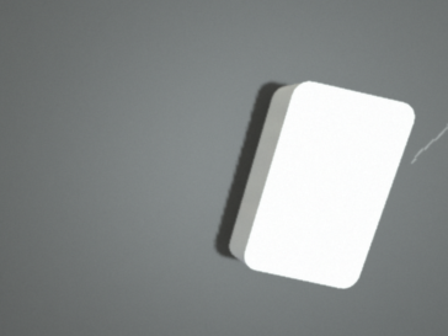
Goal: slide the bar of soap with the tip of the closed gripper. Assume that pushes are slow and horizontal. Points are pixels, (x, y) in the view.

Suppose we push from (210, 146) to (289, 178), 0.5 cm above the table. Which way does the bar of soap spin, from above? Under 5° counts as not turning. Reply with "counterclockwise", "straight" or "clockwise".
straight
